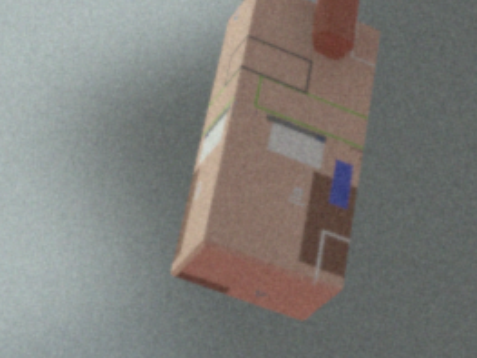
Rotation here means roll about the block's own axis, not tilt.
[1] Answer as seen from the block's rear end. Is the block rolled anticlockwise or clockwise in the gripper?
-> Clockwise
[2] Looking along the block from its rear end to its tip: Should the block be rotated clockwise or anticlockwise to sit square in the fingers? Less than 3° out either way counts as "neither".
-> Anticlockwise
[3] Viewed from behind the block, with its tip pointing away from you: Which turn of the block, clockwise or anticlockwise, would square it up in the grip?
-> Anticlockwise
